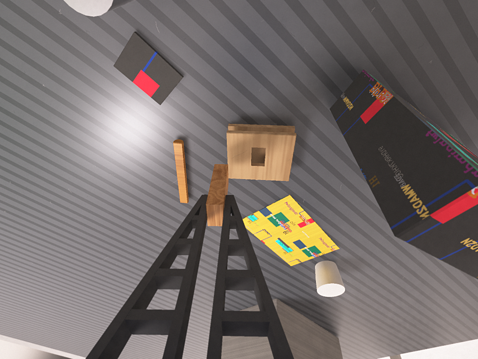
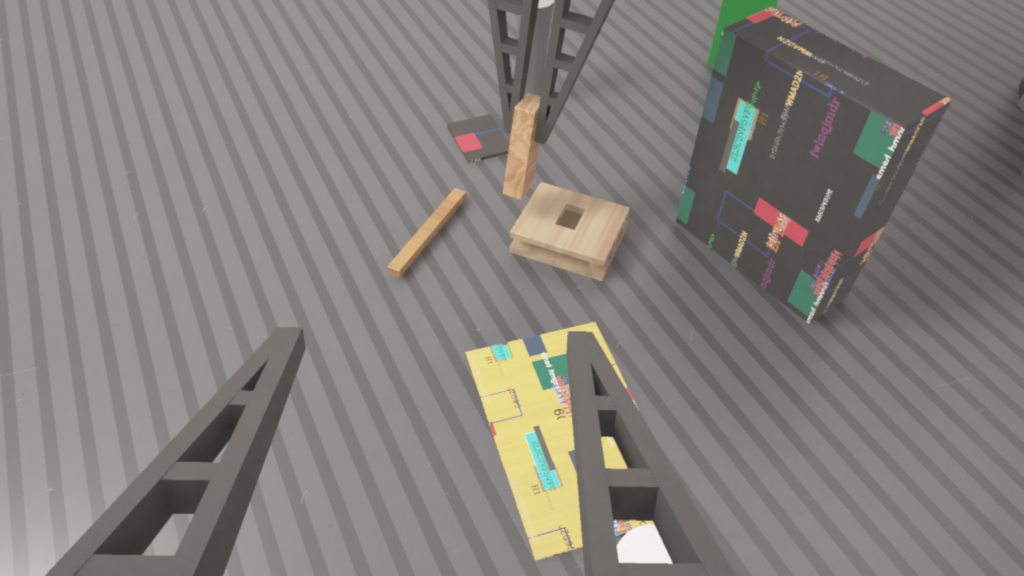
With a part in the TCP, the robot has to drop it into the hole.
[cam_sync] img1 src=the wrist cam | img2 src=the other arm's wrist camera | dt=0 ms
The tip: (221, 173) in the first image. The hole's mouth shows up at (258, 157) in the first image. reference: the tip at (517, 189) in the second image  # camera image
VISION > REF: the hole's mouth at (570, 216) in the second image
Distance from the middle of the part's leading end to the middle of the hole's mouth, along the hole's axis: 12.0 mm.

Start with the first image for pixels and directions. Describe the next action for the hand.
Swing the part's back end 3 deg to the left and 7 deg away from the viewer, pivoting on its tip. Shift the part 22.1 mm to the right and 7.7 mm toward the viewer. Then push it straight in.
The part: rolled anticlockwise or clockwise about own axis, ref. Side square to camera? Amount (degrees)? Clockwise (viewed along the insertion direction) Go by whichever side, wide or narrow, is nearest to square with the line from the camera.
Anticlockwise, 9 deg
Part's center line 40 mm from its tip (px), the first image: (215, 214)
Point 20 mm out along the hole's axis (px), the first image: (257, 176)
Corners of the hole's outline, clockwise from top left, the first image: (251, 147), (266, 147), (264, 166), (251, 165)
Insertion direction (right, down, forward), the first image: [0.07, -0.63, 0.77]
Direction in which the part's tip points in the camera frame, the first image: [0.01, -0.54, 0.84]
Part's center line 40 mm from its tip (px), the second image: (530, 105)
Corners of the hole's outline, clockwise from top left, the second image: (566, 203), (585, 209), (574, 230), (554, 224)
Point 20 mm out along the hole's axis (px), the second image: (574, 181)
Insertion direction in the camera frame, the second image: [-0.02, 0.67, 0.74]
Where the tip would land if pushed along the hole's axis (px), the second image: (517, 210)
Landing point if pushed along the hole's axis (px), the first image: (224, 162)
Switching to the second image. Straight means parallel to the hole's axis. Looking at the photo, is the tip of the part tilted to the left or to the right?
To the left.
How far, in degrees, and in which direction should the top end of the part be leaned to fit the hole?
5° to the left
